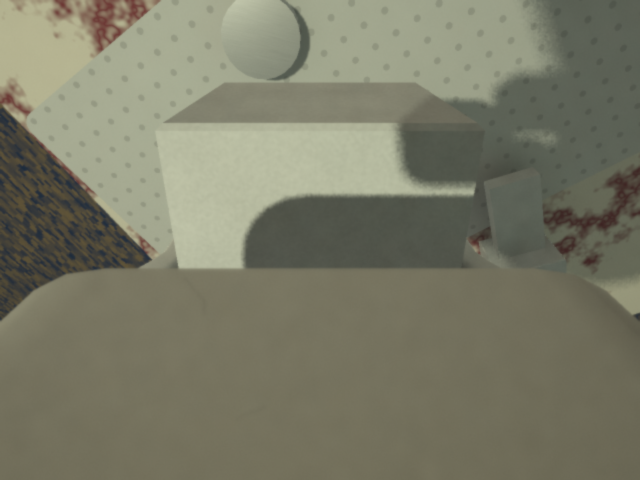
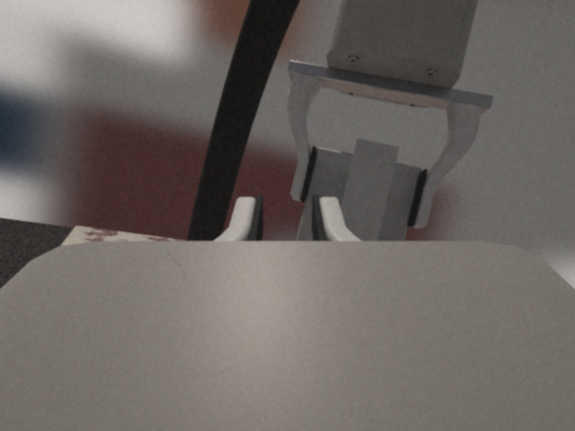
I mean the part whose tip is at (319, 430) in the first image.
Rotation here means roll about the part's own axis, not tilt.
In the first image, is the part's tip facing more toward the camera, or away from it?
away

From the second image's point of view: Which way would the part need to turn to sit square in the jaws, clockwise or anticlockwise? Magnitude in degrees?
0°

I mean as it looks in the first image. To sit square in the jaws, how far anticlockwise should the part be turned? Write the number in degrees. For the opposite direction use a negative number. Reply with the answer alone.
0

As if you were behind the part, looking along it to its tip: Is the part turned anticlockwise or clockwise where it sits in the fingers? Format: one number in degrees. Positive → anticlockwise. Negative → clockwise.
0
